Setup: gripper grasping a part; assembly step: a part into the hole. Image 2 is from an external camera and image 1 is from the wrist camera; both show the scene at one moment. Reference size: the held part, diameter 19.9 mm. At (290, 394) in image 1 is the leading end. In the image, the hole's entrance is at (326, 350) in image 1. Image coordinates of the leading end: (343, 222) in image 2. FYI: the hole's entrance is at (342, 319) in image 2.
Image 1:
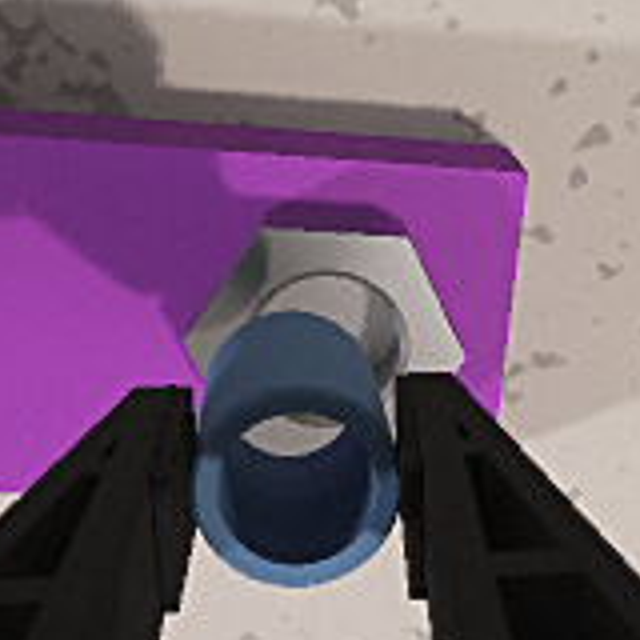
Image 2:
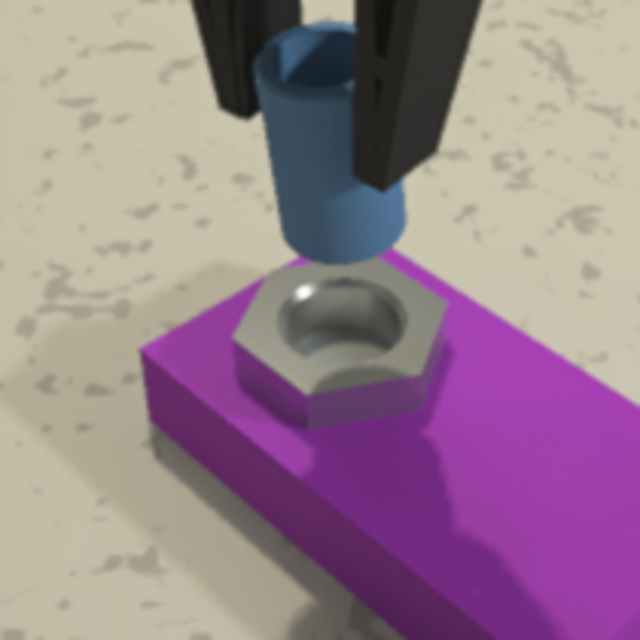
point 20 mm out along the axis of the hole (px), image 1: (332, 409)
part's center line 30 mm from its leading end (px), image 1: (297, 484)
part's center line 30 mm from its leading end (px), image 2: (324, 65)
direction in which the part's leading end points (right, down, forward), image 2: [0.04, 0.76, 0.65]
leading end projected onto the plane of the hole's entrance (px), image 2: (345, 346)
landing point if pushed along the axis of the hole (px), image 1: (288, 317)
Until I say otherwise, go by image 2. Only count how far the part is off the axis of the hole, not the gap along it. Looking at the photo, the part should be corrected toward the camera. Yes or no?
No
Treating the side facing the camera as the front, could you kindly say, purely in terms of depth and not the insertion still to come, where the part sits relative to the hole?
In front of it
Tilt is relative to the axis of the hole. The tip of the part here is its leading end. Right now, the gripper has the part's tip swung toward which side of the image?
Right
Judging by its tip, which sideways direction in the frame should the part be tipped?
Left
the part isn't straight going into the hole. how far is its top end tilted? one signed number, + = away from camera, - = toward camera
-4.1°
